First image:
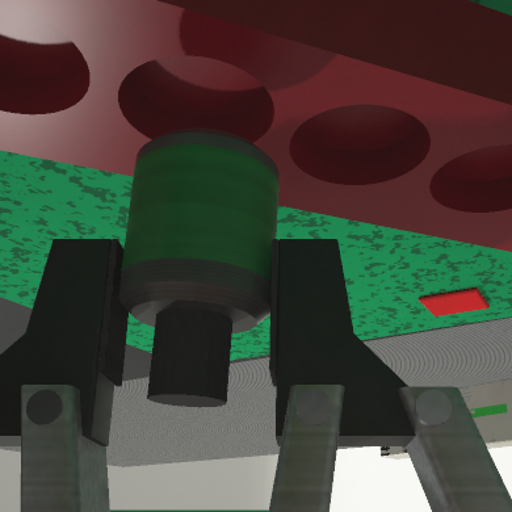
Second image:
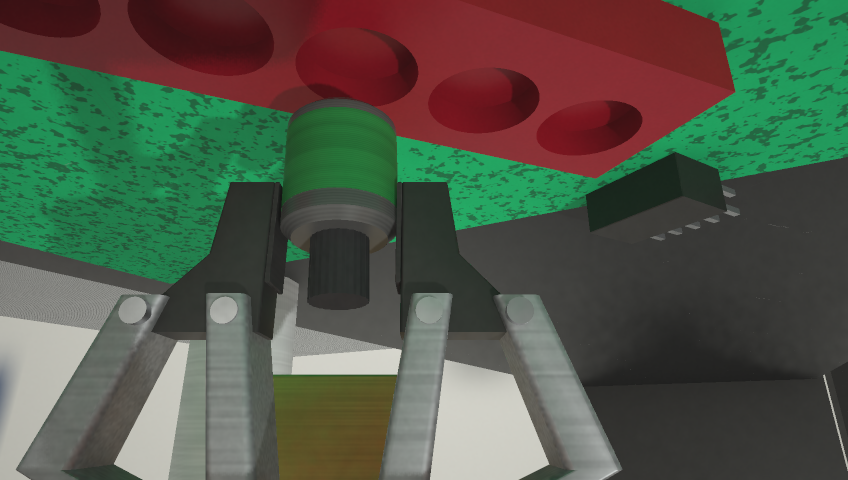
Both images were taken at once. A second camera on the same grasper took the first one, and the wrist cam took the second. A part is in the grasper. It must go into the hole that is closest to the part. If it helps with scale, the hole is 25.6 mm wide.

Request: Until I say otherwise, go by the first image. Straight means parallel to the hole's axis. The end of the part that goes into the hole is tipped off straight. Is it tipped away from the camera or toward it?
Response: toward
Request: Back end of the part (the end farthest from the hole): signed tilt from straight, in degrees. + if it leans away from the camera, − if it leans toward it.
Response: 3°
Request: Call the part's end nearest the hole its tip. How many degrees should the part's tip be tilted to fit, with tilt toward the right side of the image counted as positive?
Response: -2°
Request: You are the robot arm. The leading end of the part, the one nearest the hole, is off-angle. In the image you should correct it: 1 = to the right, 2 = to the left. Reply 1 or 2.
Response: 2
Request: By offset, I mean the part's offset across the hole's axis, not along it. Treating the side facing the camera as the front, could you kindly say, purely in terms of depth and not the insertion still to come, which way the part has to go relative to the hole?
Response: Toward the back
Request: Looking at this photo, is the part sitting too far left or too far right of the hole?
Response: It's sitting too far right.
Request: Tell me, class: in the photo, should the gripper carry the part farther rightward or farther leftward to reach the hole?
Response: It should carry it farther leftward.
